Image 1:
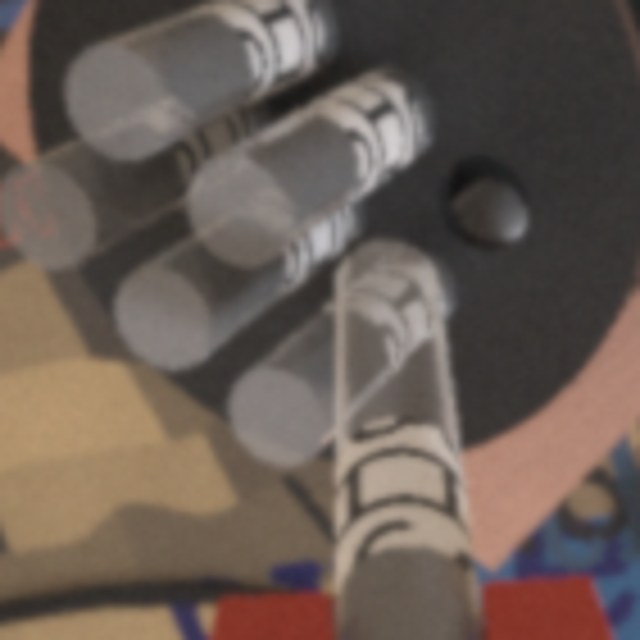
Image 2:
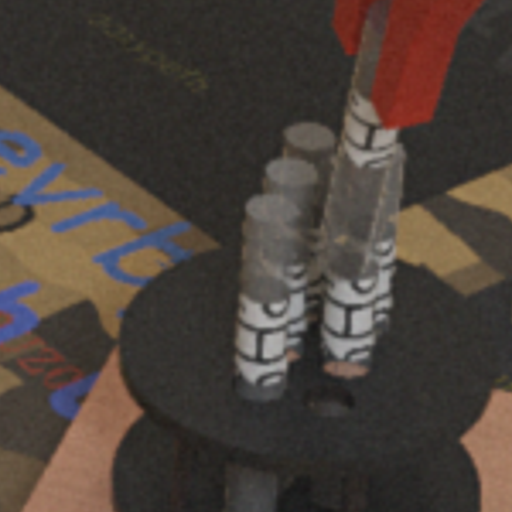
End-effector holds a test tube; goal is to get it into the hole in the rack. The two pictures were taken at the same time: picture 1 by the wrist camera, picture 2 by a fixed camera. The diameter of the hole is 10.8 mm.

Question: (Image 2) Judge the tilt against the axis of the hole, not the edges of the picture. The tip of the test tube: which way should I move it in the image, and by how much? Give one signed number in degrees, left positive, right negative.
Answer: -5°
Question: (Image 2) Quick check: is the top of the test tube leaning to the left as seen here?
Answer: No.
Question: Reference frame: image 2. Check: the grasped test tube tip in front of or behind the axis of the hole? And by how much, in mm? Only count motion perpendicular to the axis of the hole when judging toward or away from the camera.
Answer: 0.2 mm behind
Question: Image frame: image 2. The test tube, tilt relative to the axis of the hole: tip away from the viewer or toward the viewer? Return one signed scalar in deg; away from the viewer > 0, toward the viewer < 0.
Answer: 21
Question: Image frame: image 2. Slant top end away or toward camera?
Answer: away
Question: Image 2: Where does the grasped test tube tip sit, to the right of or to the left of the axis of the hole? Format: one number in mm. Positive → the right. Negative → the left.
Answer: 0.2
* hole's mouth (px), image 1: [483, 203]
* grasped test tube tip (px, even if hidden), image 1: [386, 285]
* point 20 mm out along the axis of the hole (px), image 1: [427, 253]
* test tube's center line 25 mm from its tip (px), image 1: [394, 403]
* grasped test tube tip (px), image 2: [340, 261]
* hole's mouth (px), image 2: [327, 399]
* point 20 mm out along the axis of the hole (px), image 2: [335, 315]
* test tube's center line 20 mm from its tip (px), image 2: [354, 201]
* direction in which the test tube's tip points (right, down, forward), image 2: [-0.12, 0.63, 0.76]
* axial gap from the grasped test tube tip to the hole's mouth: 32.3 mm
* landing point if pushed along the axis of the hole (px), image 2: [328, 399]
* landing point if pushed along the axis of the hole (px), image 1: [482, 201]
